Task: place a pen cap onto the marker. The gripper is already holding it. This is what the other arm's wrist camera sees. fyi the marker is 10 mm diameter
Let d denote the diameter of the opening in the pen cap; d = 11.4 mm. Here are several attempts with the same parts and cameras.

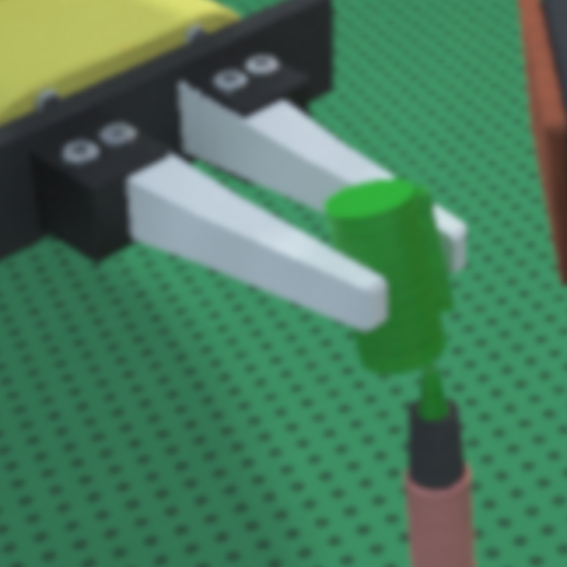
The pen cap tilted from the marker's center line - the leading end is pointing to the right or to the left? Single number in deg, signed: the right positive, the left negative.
8
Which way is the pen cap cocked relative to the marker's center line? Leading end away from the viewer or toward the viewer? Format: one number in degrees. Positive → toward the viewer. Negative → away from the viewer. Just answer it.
8
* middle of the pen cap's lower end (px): [403, 352]

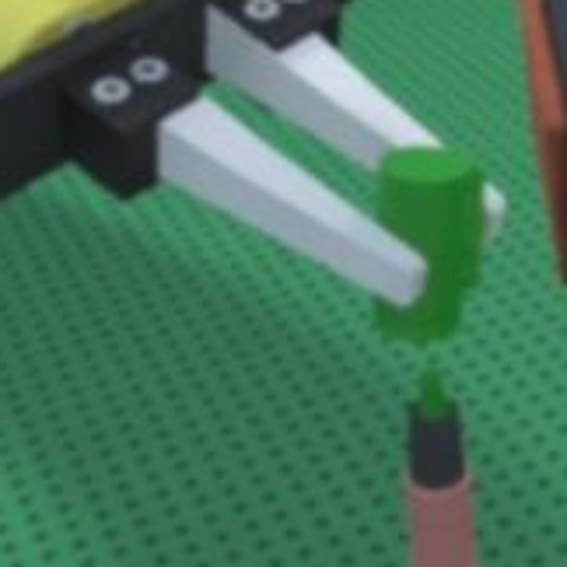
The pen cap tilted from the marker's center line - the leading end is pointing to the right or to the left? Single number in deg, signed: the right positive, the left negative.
-6
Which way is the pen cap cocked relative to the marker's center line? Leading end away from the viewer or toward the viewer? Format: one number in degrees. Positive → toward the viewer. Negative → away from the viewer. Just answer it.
5
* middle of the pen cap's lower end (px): [417, 321]

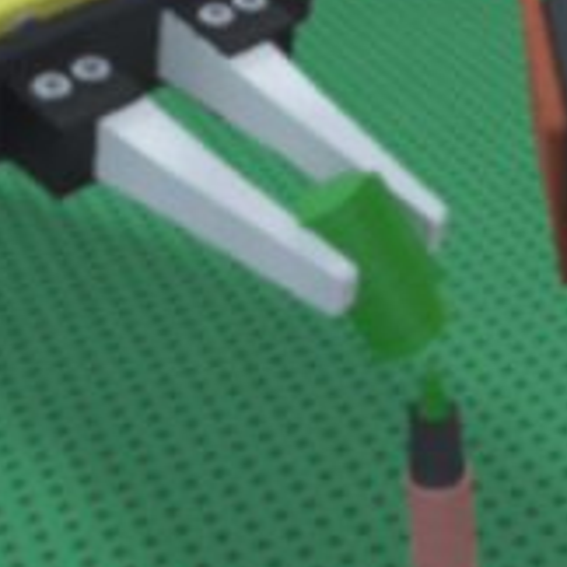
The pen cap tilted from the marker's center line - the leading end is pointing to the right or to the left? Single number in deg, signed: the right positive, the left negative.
26
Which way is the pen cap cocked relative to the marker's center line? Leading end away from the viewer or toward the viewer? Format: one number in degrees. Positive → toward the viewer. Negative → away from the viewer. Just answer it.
8
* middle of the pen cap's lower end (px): [412, 335]

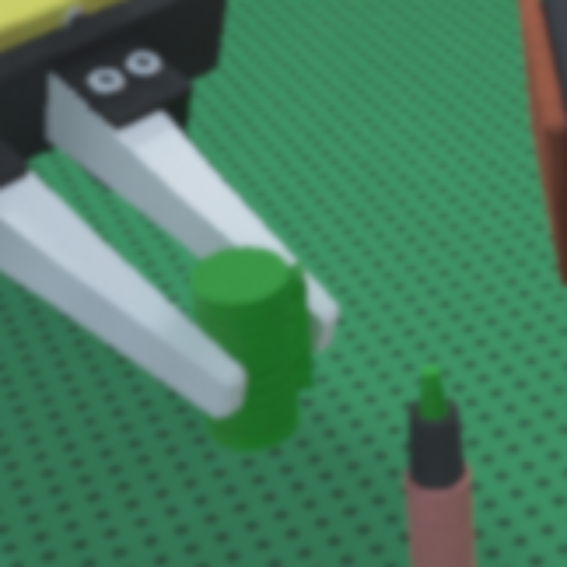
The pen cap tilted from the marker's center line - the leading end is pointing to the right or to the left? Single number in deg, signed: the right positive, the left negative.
-2
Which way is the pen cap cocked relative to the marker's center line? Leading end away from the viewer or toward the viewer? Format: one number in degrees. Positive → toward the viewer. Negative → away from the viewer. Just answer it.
-3
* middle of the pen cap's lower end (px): [253, 421]

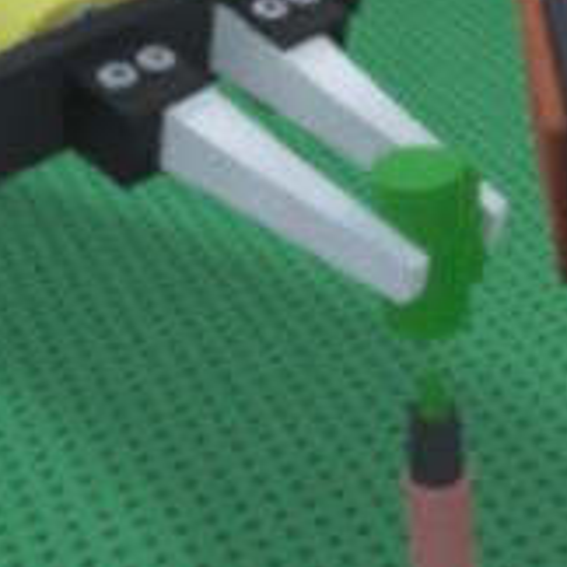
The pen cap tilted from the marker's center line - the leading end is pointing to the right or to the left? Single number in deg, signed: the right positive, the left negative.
0
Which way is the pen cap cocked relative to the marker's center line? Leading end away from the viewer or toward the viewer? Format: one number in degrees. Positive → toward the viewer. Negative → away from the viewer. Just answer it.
0
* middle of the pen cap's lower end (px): [427, 317]

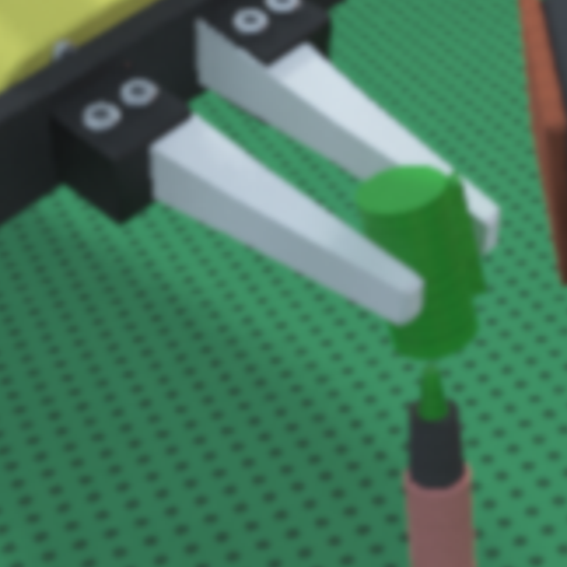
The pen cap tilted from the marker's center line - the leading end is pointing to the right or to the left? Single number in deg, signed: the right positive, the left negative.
8
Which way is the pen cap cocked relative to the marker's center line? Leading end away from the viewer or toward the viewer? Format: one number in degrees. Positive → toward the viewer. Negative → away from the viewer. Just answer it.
0
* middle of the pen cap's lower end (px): [435, 334]

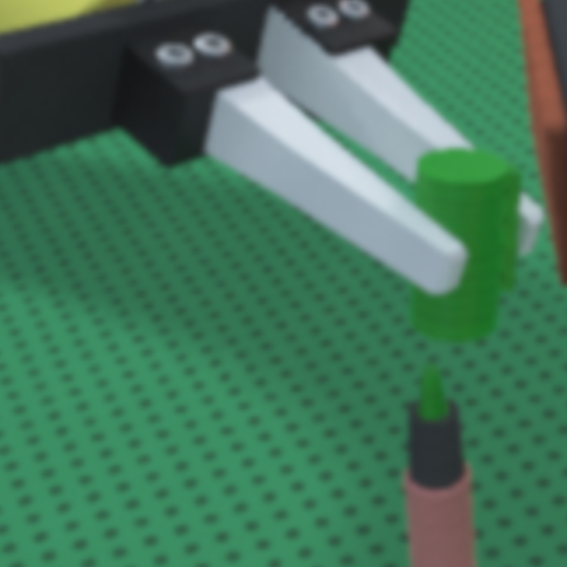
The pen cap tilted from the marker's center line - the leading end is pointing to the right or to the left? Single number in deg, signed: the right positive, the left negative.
-6
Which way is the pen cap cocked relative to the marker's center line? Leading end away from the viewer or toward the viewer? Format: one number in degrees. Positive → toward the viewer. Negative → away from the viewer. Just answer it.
6
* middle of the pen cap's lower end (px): [453, 321]

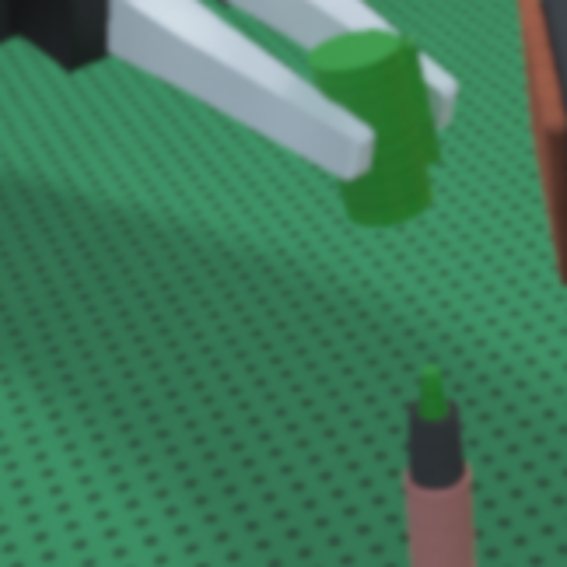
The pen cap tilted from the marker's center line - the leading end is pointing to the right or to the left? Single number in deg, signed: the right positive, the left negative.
8
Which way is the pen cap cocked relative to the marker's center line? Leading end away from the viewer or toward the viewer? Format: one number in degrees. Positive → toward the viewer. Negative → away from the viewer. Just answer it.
1
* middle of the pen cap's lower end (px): [390, 204]
